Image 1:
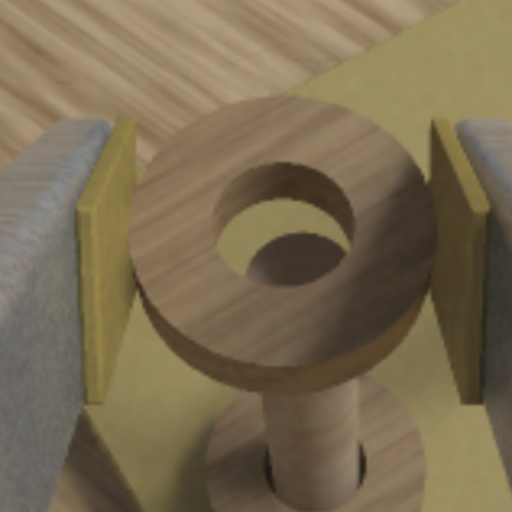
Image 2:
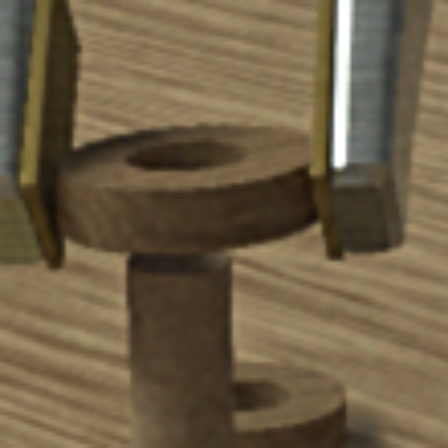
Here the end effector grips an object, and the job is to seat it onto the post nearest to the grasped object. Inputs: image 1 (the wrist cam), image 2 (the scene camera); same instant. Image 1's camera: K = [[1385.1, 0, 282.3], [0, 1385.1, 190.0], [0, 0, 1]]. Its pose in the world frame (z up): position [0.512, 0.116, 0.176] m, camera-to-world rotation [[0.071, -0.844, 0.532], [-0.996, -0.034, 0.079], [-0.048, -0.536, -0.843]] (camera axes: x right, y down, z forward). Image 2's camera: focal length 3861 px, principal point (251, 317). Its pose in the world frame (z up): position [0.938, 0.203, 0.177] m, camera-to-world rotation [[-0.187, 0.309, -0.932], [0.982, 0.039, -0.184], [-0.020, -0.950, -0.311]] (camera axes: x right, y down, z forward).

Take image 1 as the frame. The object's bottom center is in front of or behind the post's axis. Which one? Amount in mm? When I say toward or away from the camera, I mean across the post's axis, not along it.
Behind, 0.2 mm

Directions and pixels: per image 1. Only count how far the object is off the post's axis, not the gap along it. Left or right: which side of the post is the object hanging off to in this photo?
left

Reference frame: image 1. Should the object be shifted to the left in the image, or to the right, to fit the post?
It should be shifted to the right.

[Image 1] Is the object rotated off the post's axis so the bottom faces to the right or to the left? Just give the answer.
Left

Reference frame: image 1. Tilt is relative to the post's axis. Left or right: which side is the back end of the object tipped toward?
Right

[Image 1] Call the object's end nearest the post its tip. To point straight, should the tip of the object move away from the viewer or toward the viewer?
toward

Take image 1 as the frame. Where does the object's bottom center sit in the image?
(282, 258)

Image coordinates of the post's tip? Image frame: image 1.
(300, 280)

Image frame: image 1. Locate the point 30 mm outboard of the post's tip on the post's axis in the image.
(286, 91)

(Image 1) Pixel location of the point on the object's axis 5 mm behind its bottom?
(282, 232)

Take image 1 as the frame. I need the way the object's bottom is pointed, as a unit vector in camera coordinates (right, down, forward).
[0.00, 0.51, 0.86]

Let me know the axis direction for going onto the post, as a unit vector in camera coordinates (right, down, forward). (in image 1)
[0.05, 0.54, 0.84]

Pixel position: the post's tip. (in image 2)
(178, 259)

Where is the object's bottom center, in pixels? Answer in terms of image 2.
(192, 220)

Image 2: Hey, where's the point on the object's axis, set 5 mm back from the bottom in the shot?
(188, 172)

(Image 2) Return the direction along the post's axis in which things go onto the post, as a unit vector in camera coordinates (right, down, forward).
[0.02, 0.95, 0.31]

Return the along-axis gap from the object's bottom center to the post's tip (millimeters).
4.2 mm

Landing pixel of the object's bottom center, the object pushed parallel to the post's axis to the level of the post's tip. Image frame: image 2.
(193, 260)

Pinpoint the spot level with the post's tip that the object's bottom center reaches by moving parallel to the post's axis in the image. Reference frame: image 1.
(285, 280)

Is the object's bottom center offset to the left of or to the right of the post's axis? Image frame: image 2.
Right

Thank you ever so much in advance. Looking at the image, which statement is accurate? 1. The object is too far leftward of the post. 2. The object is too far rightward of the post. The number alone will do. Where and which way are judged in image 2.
2
